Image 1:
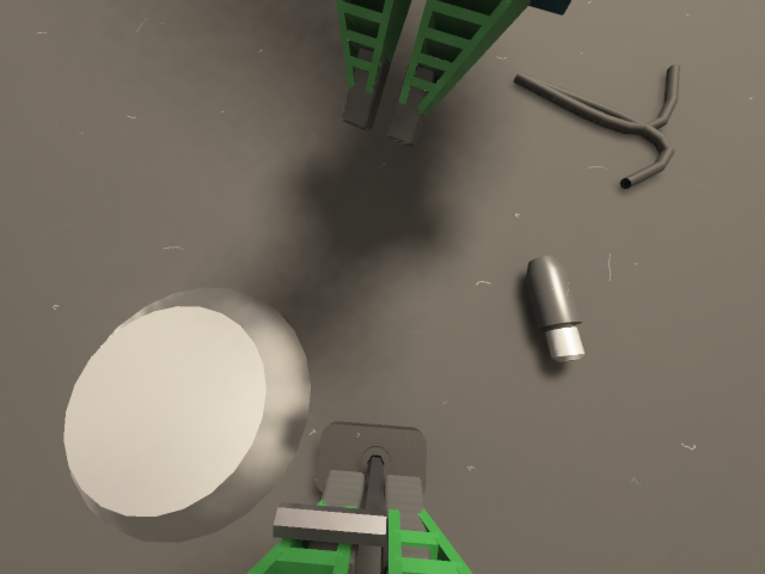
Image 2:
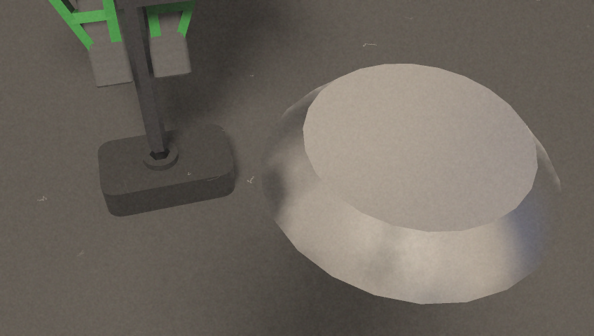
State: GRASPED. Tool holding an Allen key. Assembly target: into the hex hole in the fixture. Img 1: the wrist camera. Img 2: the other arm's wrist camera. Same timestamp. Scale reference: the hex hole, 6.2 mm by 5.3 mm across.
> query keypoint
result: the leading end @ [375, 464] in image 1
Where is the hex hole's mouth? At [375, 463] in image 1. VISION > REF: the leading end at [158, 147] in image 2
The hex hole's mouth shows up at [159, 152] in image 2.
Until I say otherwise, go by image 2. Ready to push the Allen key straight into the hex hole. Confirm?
Yes. It's lined up and straight, so slide it straight in.
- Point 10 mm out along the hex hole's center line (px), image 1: [375, 470]
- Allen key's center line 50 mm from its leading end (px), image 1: [371, 526]
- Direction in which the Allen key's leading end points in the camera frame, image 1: [0.00, 0.32, 0.95]
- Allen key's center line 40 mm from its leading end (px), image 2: [135, 34]
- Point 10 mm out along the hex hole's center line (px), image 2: [154, 129]
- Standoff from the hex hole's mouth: 2.7 mm
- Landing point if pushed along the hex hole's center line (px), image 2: [159, 153]
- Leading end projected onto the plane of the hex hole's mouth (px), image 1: [375, 462]
